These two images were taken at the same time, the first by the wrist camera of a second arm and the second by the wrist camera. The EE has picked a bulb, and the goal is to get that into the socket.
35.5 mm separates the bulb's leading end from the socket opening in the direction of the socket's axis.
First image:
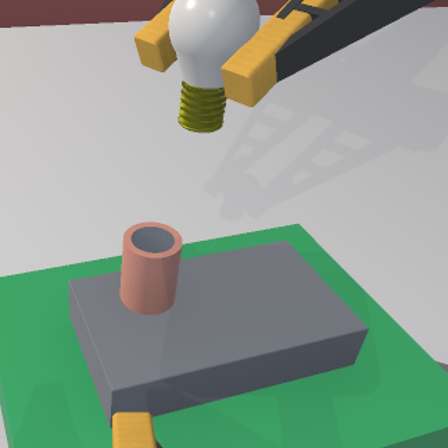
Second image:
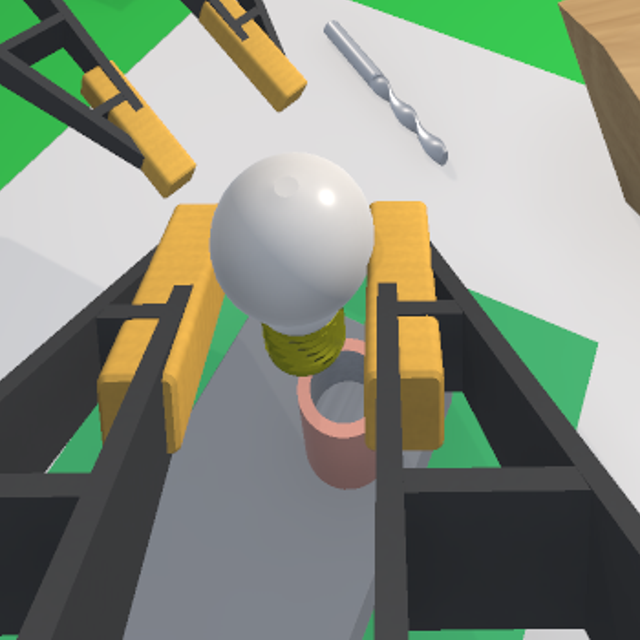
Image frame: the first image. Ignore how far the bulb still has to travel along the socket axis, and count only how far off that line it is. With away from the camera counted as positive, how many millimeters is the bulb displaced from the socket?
4.9 mm

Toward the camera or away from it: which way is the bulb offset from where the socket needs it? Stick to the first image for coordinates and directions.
Away

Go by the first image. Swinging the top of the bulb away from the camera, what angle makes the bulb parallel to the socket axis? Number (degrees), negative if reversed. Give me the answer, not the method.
0

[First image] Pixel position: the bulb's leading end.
(200, 123)

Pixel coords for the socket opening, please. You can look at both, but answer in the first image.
(152, 239)

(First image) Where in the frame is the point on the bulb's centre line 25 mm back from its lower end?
(213, 25)

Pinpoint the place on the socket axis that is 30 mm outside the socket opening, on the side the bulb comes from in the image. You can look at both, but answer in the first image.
(161, 147)

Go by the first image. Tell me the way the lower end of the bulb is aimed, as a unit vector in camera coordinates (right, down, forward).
[-0.02, 0.81, 0.59]

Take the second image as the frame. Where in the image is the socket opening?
(345, 385)

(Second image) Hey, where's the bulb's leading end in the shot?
(305, 337)

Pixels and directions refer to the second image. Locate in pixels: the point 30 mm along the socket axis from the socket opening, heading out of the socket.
(338, 295)

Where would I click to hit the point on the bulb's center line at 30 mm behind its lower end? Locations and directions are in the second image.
(289, 214)

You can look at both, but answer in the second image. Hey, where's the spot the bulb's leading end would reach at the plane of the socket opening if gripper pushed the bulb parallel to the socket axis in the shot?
(319, 443)

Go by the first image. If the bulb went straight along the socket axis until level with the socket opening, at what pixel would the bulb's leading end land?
(185, 233)
